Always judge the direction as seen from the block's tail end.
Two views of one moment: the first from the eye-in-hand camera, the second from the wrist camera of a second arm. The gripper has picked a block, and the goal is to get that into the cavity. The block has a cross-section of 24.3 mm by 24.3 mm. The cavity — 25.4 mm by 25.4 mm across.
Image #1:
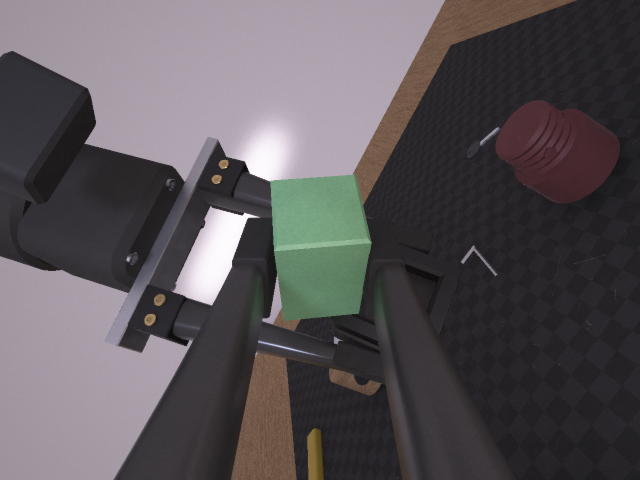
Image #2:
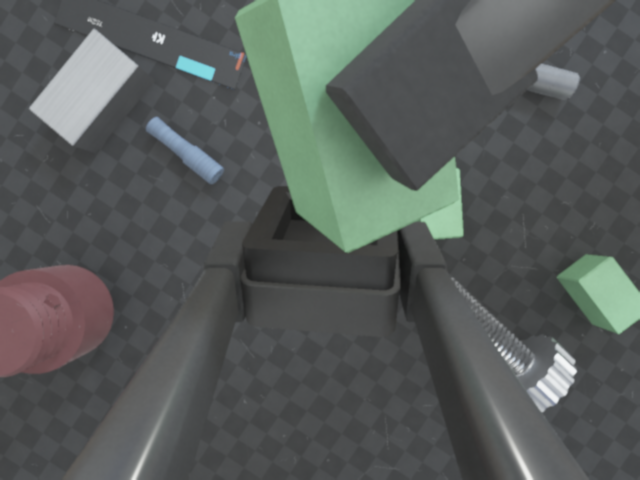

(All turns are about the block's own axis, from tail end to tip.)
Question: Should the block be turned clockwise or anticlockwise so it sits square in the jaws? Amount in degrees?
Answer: 7° clockwise
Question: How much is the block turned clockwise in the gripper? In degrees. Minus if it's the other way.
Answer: -7
